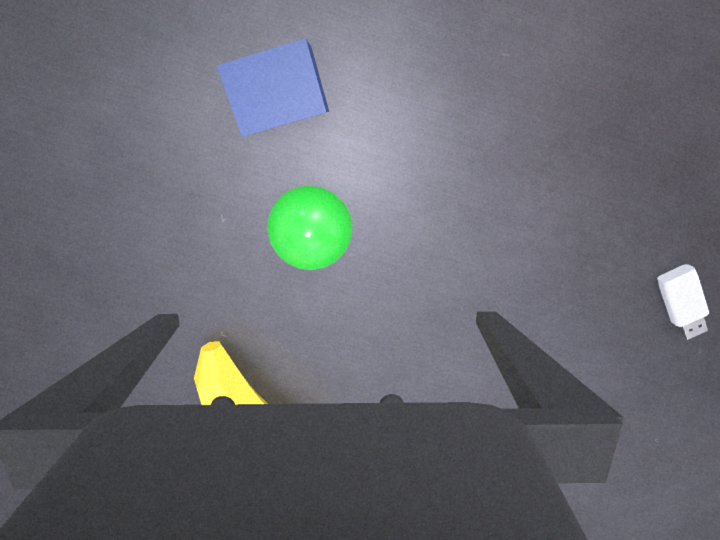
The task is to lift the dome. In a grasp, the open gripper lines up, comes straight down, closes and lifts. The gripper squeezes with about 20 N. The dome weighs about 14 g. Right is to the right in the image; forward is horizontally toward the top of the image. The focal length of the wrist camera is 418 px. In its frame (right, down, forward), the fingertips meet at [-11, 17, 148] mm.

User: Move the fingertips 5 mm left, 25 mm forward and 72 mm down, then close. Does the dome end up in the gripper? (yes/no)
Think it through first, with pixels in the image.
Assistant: Open fingertips: [217, 204] and [431, 203]
Their height above the table: 11 mm
Way in: clear.
The fingers overlap it by 7 mm from their tips.
They meet a corner or a slope.
That's too steep for friction to hold.
Answer: no

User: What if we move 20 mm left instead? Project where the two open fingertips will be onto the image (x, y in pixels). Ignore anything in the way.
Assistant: [121, 318] and [420, 316]

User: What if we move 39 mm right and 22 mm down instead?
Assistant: [297, 292] and [557, 290]

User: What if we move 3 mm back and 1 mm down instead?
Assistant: [181, 326] and [474, 323]

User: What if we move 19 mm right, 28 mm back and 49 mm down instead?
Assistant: [266, 322] and [482, 321]
